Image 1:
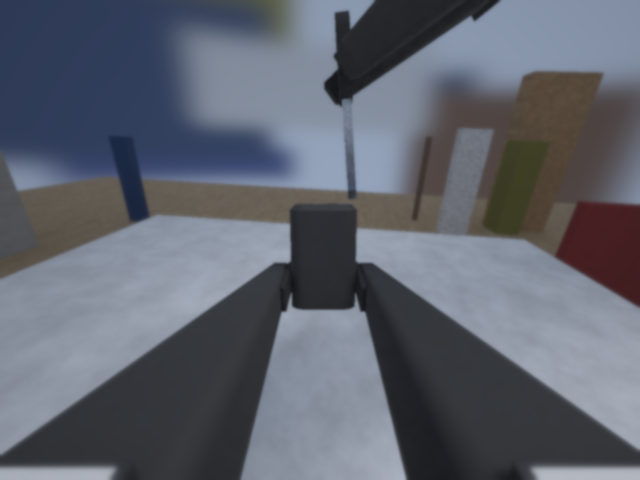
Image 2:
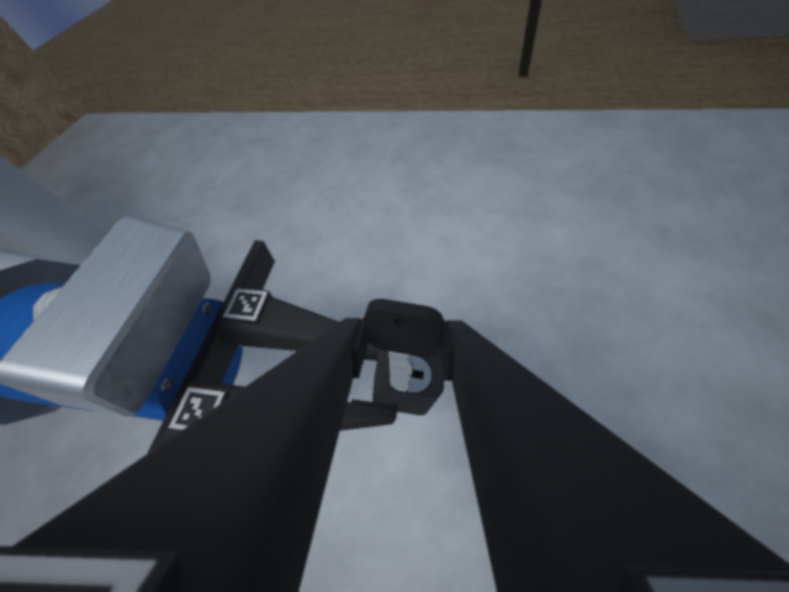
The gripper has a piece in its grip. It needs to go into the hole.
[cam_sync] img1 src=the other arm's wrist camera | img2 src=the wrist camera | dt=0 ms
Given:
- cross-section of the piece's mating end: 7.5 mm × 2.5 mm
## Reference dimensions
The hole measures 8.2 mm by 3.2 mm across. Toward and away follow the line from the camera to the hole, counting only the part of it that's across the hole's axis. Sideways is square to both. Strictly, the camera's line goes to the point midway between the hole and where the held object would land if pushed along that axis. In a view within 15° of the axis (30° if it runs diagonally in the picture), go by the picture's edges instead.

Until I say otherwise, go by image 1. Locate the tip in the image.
(352,199)
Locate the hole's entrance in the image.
(332,203)
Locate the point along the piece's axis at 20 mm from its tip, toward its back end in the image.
(348,130)
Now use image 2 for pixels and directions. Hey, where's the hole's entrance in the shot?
(412,373)
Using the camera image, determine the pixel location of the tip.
(402,387)
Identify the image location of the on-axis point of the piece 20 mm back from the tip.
(402,360)
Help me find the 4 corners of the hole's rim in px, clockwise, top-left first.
(402,367), (424,371), (423,379), (400,376)
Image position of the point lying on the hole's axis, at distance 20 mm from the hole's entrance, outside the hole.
(421,352)
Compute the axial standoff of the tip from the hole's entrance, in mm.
2
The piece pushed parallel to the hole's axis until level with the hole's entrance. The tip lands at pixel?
(401,388)
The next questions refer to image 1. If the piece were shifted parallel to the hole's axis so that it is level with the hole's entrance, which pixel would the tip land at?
(352,203)
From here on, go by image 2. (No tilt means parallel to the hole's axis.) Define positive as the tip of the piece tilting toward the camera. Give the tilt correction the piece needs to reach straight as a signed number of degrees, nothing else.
-4
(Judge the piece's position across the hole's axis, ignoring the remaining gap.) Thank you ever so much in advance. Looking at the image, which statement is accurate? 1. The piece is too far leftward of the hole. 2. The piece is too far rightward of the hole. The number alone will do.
1
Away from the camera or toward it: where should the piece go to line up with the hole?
Away from it
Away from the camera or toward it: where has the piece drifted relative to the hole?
Toward it
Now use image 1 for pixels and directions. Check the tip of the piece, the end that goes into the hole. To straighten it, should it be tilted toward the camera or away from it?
Toward the camera
